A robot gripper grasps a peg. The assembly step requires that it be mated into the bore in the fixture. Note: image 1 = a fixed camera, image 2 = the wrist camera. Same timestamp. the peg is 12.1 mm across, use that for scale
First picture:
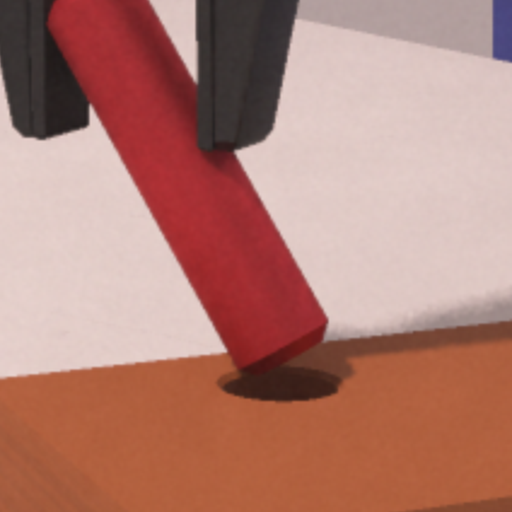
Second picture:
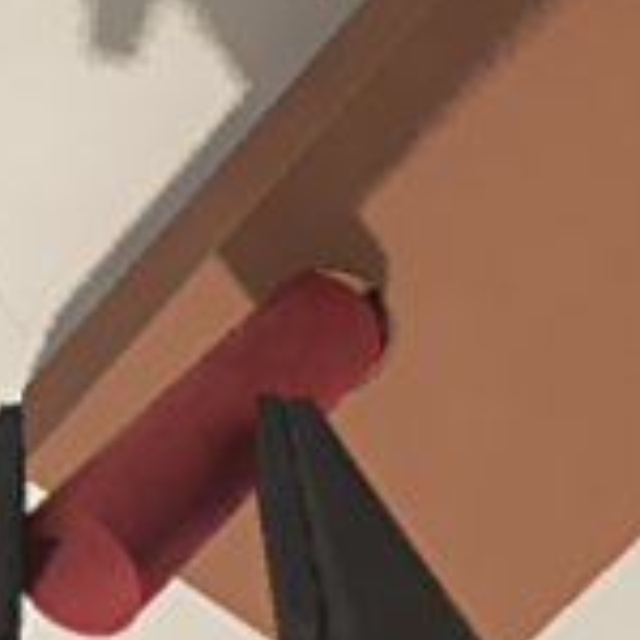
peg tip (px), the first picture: (290, 358)
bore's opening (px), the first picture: (280, 383)
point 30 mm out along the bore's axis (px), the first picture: (279, 126)
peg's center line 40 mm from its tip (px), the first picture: (124, 60)
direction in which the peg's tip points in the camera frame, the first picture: [0.48, 0.87, -0.13]
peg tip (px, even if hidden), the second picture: (331, 321)
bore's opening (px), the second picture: (326, 333)
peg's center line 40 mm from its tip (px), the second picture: (126, 521)
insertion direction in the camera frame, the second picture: [-0.04, -0.44, 0.90]
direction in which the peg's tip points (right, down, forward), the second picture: [0.48, -0.41, 0.77]
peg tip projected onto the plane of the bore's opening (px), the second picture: (328, 311)
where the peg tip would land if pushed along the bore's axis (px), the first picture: (290, 378)

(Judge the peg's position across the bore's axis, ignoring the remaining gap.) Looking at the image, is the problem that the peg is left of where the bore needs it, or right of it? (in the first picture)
It's right of it.

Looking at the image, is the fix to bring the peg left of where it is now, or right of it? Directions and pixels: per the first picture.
The fix is to bring it left.

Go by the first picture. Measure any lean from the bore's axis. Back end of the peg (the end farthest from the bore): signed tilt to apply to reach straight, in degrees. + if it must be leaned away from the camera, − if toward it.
-13°

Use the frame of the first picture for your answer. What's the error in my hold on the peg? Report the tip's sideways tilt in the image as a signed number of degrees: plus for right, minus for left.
29°

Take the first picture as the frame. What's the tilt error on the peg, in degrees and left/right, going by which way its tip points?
29° right

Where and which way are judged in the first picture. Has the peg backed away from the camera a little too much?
Yes
